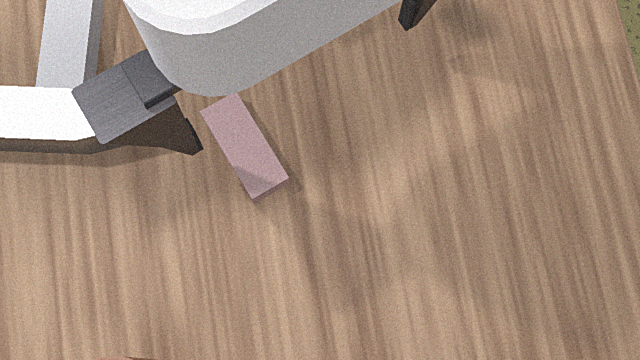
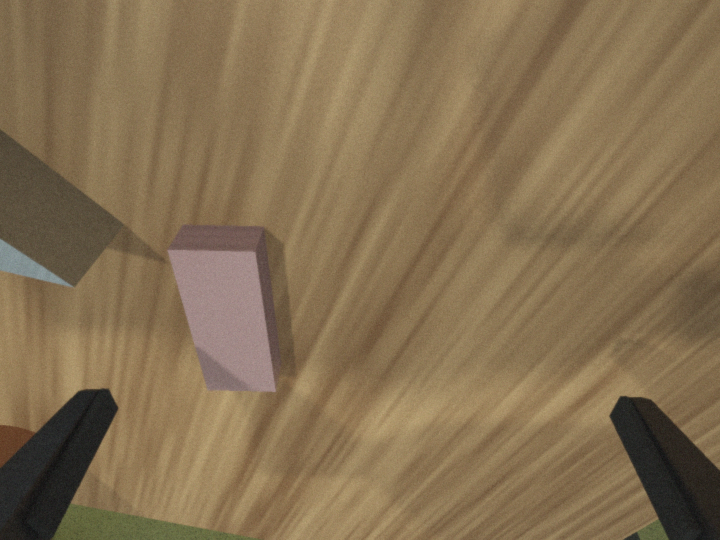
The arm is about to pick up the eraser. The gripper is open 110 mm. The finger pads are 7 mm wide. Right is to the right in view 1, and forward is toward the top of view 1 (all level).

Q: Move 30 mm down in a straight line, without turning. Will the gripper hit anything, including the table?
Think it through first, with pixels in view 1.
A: Path of the gripper's tip: (302, 83) to (303, 104)
Height above the table: 36 mm to 6 mm
Nothing is in the way.
Answer: No
